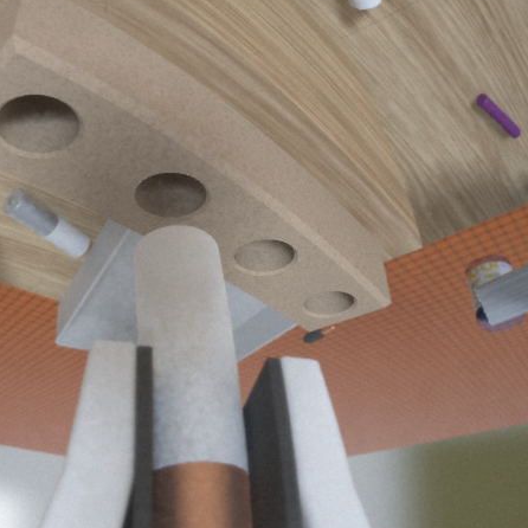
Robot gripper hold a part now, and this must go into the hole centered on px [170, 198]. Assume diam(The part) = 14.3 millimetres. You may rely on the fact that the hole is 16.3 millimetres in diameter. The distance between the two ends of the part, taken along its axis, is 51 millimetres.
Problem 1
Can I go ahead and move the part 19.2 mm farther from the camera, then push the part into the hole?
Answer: No. Swing the part's tail end 3 deg left and 8 deg farther from the camera, pivoting on its tip. Then make that move, and push it straight in.

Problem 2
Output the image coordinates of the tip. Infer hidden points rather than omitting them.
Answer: [176, 253]

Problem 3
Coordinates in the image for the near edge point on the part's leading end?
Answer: [174, 223]

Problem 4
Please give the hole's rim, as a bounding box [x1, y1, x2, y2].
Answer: [134, 175, 206, 220]

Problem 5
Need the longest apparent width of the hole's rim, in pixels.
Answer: 72

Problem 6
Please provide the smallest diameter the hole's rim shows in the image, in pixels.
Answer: 45

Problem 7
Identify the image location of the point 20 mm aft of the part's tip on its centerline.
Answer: [186, 354]

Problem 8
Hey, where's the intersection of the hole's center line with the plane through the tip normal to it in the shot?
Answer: [175, 306]

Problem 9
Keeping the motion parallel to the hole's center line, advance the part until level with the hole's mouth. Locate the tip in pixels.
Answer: [169, 138]
